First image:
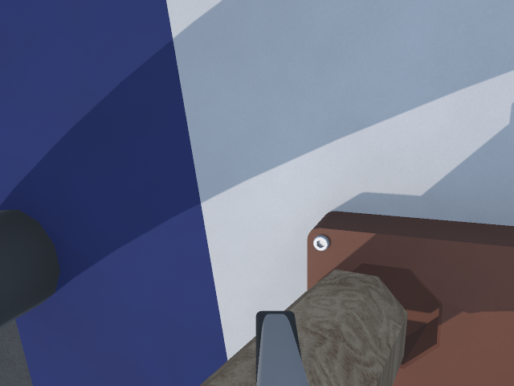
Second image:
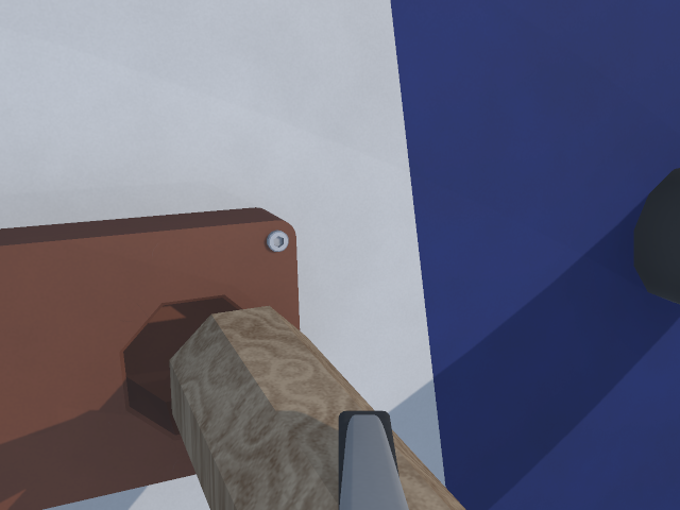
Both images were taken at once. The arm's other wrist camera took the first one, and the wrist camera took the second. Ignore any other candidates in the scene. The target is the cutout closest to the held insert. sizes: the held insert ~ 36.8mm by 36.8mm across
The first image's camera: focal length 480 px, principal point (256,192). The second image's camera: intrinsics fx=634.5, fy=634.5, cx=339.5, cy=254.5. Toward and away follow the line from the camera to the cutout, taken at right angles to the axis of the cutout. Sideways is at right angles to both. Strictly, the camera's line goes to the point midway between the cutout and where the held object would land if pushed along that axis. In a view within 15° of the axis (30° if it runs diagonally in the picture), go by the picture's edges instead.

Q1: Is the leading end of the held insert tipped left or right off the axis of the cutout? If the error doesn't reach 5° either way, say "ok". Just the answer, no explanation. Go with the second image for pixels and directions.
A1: ok
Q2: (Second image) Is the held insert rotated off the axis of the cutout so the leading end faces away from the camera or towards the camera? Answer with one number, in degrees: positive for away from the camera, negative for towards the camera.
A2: -7
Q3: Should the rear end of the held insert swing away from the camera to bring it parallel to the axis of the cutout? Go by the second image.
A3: no
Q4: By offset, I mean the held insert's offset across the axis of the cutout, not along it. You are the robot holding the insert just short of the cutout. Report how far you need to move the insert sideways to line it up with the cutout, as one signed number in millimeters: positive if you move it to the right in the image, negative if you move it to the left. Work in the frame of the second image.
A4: -9.0 mm
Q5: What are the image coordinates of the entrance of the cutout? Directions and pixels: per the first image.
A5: (383,316)
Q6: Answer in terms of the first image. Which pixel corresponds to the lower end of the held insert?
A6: (352,322)
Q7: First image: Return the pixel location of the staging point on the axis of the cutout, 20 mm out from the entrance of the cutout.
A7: (375,344)
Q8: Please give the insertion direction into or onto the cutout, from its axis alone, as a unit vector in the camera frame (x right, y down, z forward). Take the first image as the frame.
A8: [0.37, -0.23, 0.90]
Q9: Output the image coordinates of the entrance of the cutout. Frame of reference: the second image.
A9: (199,368)
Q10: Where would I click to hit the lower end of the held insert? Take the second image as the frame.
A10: (241,373)
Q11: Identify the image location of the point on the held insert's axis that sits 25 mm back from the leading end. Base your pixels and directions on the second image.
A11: (274,424)
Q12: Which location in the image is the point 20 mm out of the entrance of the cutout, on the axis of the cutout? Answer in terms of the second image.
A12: (213,399)
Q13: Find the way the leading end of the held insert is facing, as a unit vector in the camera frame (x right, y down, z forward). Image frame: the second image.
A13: [-0.43, -0.31, 0.85]
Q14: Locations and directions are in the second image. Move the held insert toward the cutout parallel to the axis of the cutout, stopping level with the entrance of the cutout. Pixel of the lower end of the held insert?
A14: (234,362)
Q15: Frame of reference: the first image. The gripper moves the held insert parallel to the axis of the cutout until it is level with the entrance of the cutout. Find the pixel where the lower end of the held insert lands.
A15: (356,312)
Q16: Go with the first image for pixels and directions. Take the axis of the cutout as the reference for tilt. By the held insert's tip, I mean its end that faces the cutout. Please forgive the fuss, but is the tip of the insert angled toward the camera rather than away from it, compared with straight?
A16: No
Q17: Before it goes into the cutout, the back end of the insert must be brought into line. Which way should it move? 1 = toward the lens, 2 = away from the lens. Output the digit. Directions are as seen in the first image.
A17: 2
